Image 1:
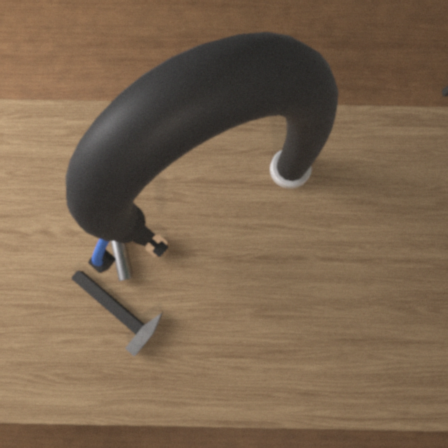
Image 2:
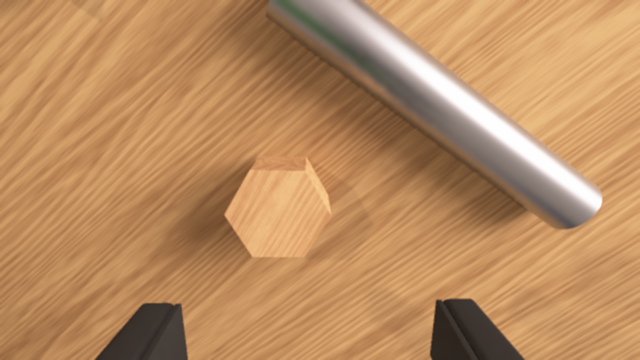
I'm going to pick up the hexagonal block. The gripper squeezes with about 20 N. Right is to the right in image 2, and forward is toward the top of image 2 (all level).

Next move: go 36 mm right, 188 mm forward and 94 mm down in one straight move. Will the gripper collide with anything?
Yes
